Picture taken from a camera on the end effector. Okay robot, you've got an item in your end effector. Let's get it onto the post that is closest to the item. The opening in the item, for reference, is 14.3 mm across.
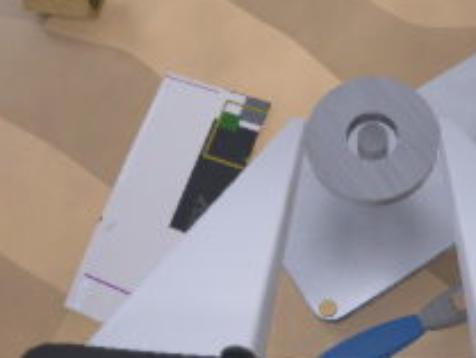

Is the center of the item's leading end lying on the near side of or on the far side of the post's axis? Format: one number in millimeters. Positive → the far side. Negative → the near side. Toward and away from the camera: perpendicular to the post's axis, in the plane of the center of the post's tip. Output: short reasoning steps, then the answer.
Lower end at [372, 144], post at [372, 137]
Gap along the axis ≈ 0.5 mm
Pushed straight on, it lands at [372, 145]
Its miss has a component of 8.2 px to the near side
Scale that way ≈ 3.28 px/mm
Offset = 8.2 / 3.28 = 2.5 mm
Final answer: -2.5
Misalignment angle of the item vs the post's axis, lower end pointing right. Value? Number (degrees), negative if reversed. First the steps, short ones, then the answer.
Lower end at [372, 144]
10 mm back along its center line: [371, 130]
If it were straight, that would be at [372, 131]
The difference has a component of 0.6 px left
At about 3.73 px/mm, that's 0.6 / 3.73 = 0.2 mm
Its rear end leans asin(0.2 / 10) = 1° that way, so its lower end points right
Final answer: 1
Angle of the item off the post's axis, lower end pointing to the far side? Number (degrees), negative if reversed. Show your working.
Lower end at [372, 144]
10 mm back along its center line: [371, 130]
If it were straight, that would be at [372, 131]
The difference has a component of 0.5 px to the far side
At about 3.44 px/mm, that's 0.5 / 3.44 = 0.1 mm
Its rear end leans asin(0.1 / 10) = 1° that way, so its lower end points to the near side
Final answer: -1
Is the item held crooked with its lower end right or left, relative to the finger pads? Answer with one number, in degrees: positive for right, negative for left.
1
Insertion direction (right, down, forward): [0.00, 0.45, 0.89]
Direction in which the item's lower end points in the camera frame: [0.02, 0.47, 0.88]
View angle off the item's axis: 22°
